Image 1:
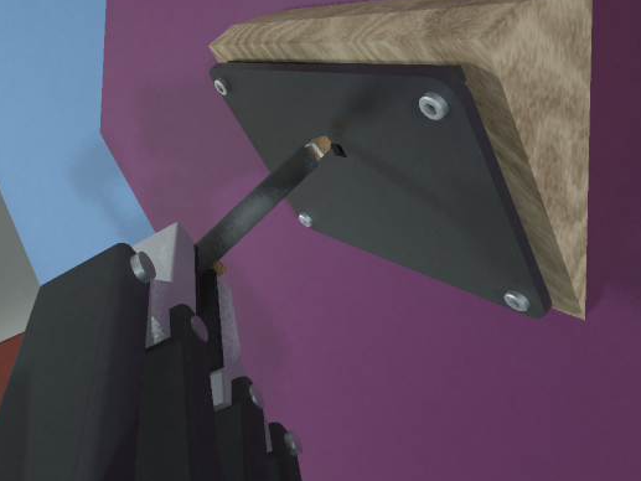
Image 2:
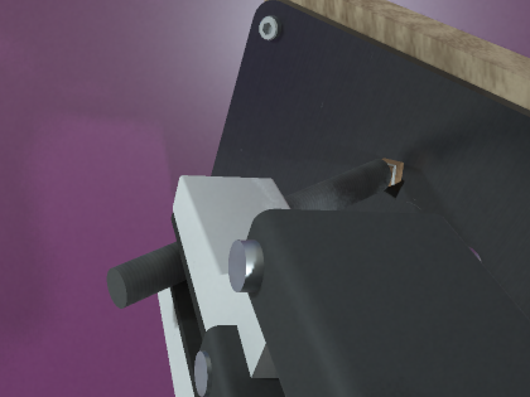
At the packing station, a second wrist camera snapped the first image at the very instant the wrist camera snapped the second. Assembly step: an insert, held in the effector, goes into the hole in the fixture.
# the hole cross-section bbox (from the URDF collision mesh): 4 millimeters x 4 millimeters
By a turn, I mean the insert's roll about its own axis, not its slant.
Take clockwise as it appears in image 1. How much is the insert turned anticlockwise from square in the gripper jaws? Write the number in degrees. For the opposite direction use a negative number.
18

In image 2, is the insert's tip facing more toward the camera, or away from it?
Away

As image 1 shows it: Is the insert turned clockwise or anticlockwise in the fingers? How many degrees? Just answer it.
18° anticlockwise
